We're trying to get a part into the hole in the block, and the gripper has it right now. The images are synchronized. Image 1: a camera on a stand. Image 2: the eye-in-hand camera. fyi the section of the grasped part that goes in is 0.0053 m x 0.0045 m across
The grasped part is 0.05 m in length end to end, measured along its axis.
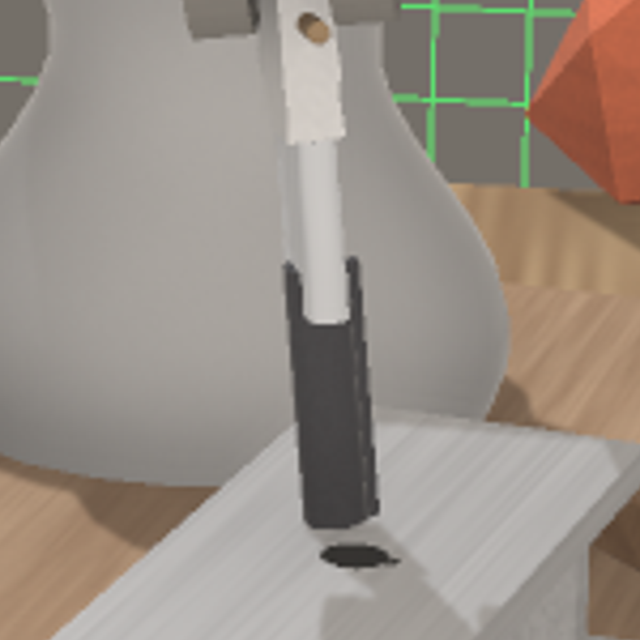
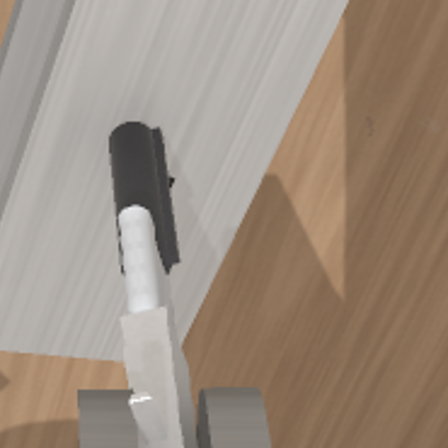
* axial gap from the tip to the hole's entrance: 0.4 mm
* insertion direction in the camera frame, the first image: [-0.03, 0.99, 0.15]
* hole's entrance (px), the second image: [144, 179]
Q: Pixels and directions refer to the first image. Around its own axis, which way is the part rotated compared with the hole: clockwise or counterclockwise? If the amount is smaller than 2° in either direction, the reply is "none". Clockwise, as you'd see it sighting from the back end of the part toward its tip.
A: counterclockwise
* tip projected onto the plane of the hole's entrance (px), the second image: [130, 136]
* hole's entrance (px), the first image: [354, 556]
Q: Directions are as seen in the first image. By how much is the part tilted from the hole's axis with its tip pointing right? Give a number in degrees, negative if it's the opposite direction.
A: 6
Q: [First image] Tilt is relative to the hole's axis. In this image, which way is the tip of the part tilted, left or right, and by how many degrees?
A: Right, 6 degrees
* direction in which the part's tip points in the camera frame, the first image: [0.08, 0.99, 0.12]
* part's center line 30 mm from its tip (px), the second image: [157, 362]
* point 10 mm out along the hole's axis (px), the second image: [164, 247]
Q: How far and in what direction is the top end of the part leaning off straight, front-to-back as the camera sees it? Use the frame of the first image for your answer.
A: 2° away from the camera
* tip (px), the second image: [131, 138]
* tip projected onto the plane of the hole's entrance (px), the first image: [336, 525]
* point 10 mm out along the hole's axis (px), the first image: [359, 415]
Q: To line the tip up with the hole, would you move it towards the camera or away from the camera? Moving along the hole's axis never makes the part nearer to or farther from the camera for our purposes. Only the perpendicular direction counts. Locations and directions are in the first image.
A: towards
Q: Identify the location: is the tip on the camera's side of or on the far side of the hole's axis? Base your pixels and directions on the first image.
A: far side
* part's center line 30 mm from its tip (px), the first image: [301, 97]
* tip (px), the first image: [336, 519]
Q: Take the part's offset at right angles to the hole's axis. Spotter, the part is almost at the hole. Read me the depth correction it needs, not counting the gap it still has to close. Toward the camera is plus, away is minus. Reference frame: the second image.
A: -6.0 mm
